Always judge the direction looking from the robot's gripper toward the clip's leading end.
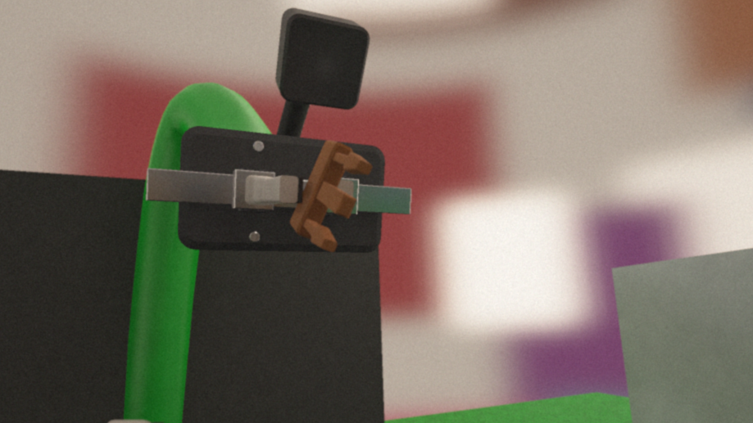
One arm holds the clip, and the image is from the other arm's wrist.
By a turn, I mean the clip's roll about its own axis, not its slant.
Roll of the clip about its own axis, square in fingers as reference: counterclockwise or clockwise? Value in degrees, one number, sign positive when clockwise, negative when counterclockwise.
-19.1

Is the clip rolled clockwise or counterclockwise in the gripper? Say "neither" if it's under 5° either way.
Counterclockwise
